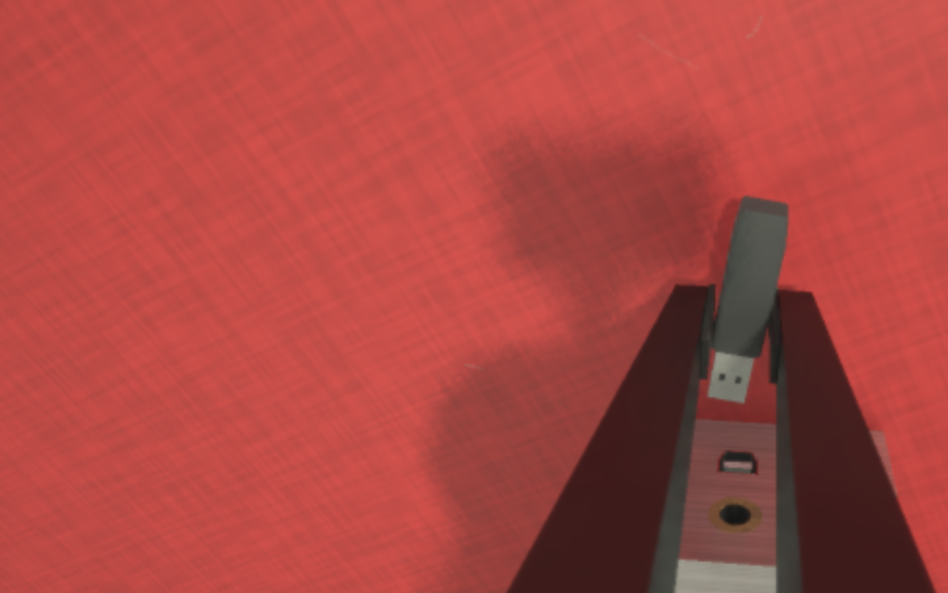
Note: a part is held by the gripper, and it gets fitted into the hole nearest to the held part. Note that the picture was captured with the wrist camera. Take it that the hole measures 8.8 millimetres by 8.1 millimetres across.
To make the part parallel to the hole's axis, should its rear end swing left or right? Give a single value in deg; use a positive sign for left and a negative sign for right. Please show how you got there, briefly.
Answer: Tip at x=726, y=391
30 mm back along its center line: x=752, y=268
If it were straight, that would be at x=732, y=266
The difference has a component of 19.7 px right
At about 4.94 px/mm, that's 19.7 / 4.94 = 4.0 mm
Its rear end leans asin(4.0 / 30) = 8° that way, so its tip points left
Answer: +8

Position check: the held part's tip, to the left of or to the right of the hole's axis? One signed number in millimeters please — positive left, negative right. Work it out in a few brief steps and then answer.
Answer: Tip at x=726, y=391, hole at x=737, y=462
Gap along the axis ≈ 21.8 mm
Pushed straight in, it lands at x=722, y=470
Its miss has a component of 15.1 px left
Scale that way ≈ 4.25 px/mm
Offset = 15.1 / 4.25 = 3.6 mm
Answer: +3.6

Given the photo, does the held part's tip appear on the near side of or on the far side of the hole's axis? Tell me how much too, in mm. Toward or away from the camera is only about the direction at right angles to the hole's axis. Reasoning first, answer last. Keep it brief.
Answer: Tip at x=726, y=391, hole at x=737, y=462
Gap along the axis ≈ 21.8 mm
Pushed straight in, it lands at x=722, y=470
Its miss has a component of 9.2 px to the near side
Scale that way ≈ 2.6 px/mm
Offset = 9.2 / 2.6 = 3.5 mm
Answer: Near side, 3.5 mm
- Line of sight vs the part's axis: 58°
